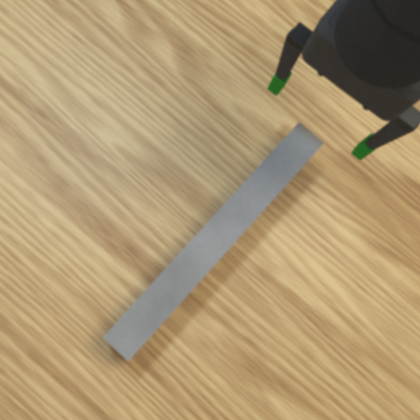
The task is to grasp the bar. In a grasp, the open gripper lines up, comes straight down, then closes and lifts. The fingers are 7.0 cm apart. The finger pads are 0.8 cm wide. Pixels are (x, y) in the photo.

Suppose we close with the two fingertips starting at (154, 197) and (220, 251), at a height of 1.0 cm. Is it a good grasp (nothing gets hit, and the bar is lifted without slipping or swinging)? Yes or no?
No
